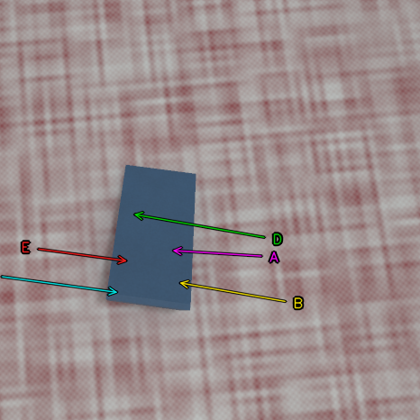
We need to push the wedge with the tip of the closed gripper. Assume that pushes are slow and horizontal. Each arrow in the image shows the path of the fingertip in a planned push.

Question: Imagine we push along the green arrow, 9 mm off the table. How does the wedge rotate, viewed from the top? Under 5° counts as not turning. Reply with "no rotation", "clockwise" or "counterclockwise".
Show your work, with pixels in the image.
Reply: The push goes from (264, 237) to (135, 214).
In the image, it goes mostly left.
The center of mass is at (151, 252).
The push's line passes above the center of mass.
Pushing left, above the center of mass, turns it counterclockwise.
Answer: counterclockwise
